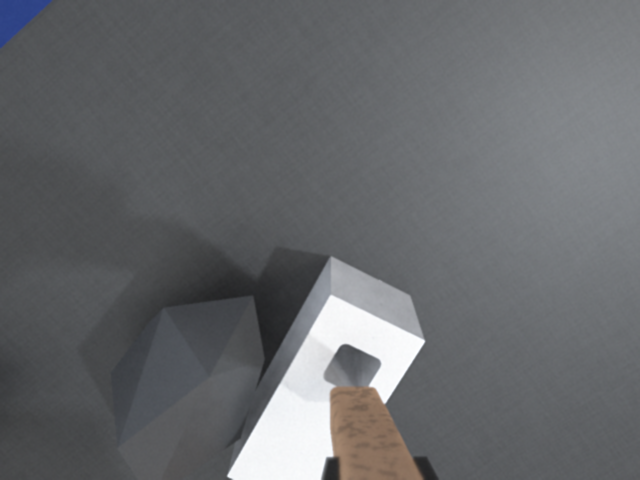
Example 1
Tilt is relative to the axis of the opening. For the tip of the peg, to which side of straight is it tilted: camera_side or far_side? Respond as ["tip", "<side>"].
["tip", "far_side"]
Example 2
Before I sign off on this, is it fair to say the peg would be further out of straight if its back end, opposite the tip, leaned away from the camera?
No
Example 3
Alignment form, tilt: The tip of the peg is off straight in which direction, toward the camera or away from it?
The tip is off straight by 19° away from the camera.
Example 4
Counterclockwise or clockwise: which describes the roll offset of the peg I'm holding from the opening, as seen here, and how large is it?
Counterclockwise, 28°.
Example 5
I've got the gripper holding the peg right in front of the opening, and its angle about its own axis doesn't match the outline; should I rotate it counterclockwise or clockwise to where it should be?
Rotate it 28° clockwise.
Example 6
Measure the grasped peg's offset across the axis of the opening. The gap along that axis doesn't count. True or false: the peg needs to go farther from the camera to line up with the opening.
False
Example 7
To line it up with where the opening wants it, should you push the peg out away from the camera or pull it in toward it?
Pull in
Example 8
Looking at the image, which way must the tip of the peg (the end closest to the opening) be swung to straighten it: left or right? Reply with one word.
right
